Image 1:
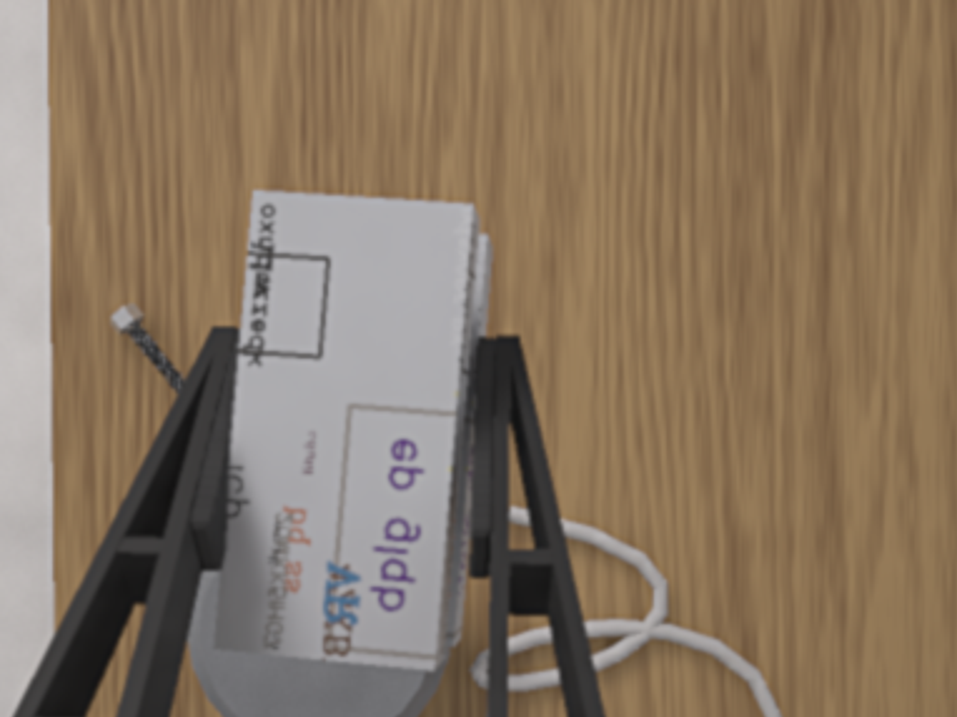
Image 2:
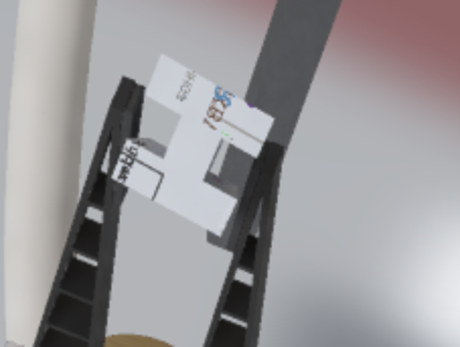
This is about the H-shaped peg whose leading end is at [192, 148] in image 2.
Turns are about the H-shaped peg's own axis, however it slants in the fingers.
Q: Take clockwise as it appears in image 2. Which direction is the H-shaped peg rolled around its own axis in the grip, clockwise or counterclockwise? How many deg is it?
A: 6° clockwise

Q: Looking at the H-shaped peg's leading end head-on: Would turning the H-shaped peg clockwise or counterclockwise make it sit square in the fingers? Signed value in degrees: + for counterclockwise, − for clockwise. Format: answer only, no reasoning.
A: 6

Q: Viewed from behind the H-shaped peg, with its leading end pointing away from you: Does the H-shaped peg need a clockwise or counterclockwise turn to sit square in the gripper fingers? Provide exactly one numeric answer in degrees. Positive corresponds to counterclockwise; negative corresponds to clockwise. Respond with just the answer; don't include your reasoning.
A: -6
